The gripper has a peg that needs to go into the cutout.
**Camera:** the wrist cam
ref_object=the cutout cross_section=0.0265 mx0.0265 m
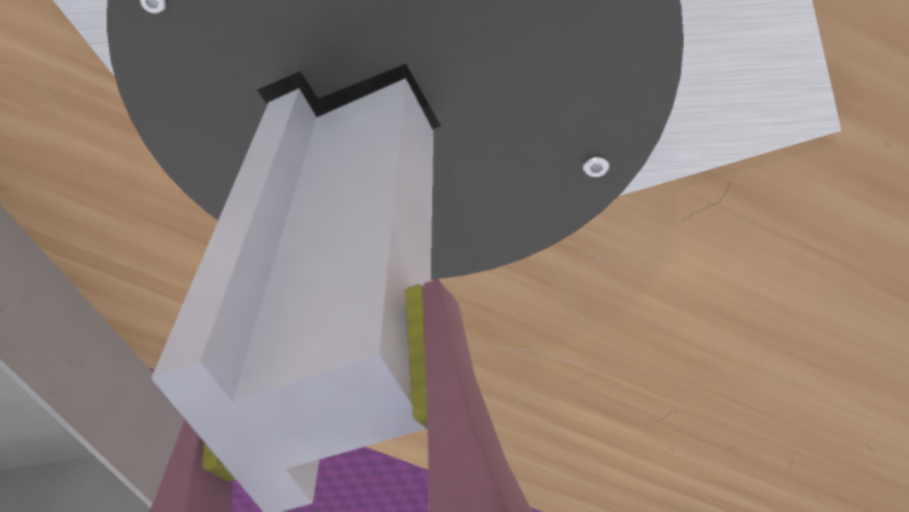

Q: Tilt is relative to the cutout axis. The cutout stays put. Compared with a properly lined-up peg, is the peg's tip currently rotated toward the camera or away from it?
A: The tip is rotated 9° away from the camera.

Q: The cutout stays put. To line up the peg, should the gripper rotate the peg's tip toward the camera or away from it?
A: Rotate the tip 9° toward the camera.

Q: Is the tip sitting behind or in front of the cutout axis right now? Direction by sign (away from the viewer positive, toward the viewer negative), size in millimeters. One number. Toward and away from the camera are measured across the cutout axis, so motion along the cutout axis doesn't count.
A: -0.4

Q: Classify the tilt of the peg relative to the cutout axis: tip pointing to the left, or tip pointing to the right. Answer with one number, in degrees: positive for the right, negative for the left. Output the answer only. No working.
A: 0
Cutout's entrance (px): (357, 121)
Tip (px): (359, 131)
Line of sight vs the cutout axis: 36 degrees
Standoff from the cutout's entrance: 3.5 mm
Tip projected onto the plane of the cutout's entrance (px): (361, 119)
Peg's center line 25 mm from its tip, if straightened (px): (339, 228)
